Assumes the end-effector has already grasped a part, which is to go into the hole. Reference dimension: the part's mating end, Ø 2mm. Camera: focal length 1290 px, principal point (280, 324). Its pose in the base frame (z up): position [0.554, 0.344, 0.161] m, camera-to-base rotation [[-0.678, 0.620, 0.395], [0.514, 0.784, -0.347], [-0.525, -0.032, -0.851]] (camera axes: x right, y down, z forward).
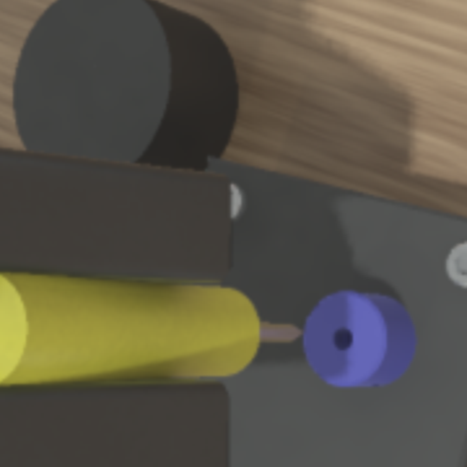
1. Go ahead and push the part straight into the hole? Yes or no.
No. Move the part 3 mm towards the camera. Then guide it straight in.
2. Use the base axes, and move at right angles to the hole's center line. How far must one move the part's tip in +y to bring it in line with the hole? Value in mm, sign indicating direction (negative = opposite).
2
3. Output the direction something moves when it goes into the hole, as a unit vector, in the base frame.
[0.00, 0.00, -1.00]
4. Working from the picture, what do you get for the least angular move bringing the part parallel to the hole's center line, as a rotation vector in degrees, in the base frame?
[2, 0, 0]
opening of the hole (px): (342, 338)
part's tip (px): (301, 332)
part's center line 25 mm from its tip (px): (181, 331)
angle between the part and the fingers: 17 deg
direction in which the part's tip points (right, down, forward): [0.50, 0.01, 0.86]
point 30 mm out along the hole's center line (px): (198, 332)
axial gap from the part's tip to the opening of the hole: 5 mm
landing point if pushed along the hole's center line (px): (321, 333)
